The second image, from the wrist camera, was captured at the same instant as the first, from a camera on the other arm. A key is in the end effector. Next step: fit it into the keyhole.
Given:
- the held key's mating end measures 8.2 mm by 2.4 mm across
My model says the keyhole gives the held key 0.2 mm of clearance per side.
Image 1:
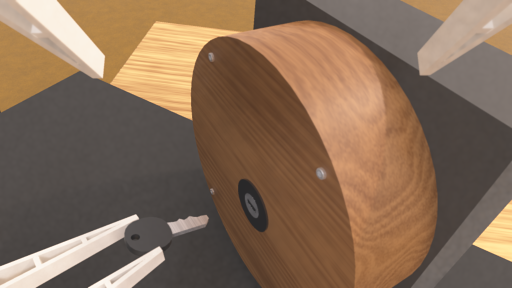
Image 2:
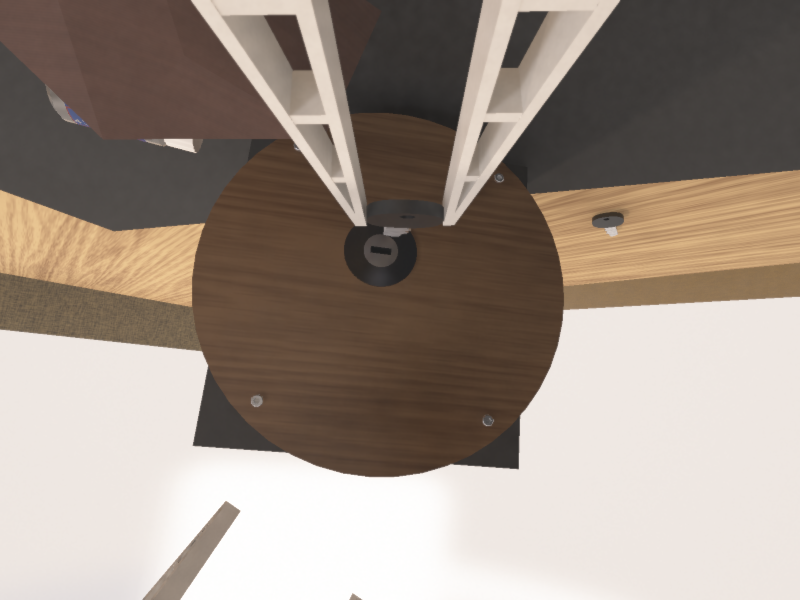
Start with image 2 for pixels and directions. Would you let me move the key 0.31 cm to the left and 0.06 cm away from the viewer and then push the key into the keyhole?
No. Tilt the key's tail end 12° away from the viewer, pivoting on its tip. Roll it 6° clockwise, as seen from its tail end. Then make that move, and push it straight in.
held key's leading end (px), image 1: (207, 218)
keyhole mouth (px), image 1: (251, 205)
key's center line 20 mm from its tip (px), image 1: (170, 229)
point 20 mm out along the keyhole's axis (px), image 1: (218, 220)
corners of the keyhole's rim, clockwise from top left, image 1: (247, 198), (255, 209), (255, 213), (247, 201)
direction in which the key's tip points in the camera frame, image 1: [0.81, -0.15, 0.56]
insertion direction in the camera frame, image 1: [0.85, -0.30, 0.42]
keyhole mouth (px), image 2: (380, 250)
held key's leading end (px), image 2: (394, 232)
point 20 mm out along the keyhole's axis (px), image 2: (385, 233)
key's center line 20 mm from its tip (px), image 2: (400, 222)
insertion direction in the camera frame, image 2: [-0.13, 0.19, 0.97]
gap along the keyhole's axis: 2.48 cm
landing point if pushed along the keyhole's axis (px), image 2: (387, 254)
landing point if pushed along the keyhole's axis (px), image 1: (249, 200)

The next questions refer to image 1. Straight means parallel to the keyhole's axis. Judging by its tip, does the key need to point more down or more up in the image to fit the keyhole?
up

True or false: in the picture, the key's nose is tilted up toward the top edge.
False
